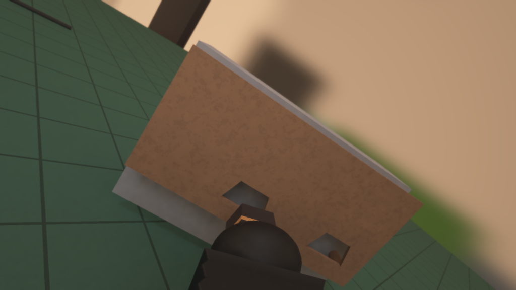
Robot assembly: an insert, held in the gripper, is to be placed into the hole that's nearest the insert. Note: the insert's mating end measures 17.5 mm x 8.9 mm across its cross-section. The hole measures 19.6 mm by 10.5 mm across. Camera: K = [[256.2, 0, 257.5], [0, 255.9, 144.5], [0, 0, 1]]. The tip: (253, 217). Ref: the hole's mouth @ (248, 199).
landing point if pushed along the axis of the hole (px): (253, 202)
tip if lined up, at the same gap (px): (247, 214)
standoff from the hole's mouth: 10.5 mm
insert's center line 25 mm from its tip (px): (256, 273)
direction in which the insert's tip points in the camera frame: [-0.05, -0.33, 0.94]

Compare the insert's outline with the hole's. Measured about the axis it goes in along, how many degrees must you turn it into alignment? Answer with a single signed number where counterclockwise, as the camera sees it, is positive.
-13 degrees

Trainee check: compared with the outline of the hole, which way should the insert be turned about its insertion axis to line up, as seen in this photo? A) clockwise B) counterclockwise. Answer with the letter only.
A

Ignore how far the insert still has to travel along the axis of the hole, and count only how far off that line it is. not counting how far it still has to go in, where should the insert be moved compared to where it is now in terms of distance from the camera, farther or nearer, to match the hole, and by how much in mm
nearer, 1.4 mm

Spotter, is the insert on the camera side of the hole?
No

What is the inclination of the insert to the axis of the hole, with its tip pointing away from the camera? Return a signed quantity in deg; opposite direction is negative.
-1
